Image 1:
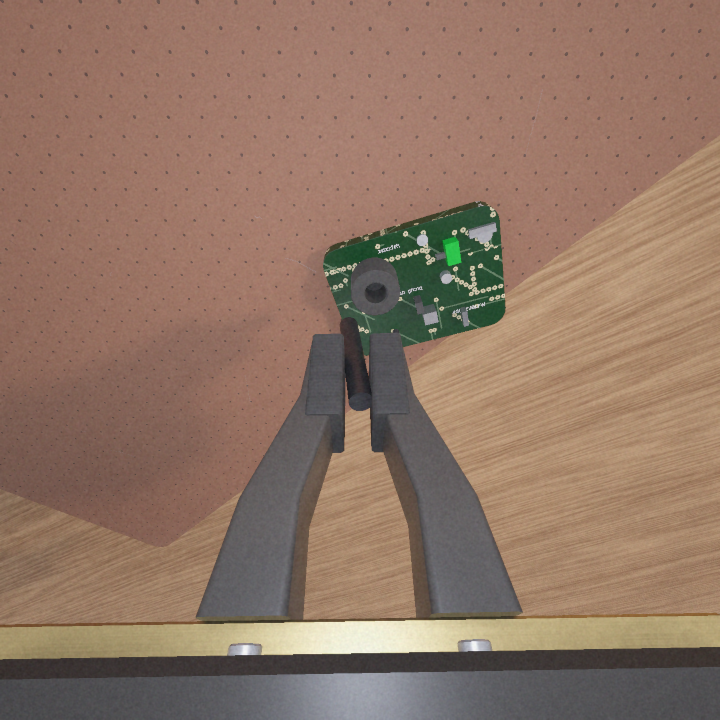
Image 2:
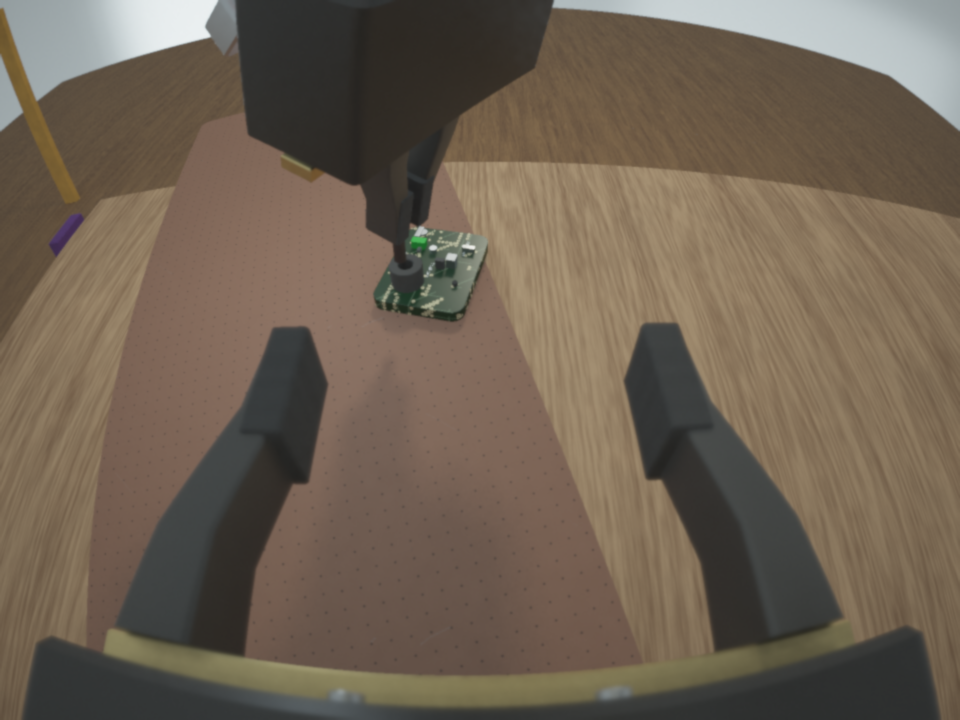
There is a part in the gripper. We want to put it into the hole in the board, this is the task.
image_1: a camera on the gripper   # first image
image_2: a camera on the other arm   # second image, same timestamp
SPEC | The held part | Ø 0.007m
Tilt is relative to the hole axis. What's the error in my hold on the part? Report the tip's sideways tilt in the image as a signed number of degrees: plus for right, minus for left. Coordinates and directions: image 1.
-5°
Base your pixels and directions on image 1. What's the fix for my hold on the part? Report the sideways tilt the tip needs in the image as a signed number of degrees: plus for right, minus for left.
5°
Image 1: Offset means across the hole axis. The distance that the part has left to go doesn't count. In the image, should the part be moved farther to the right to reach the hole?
Yes
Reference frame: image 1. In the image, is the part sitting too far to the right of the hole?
No
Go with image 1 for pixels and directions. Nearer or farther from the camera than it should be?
farther
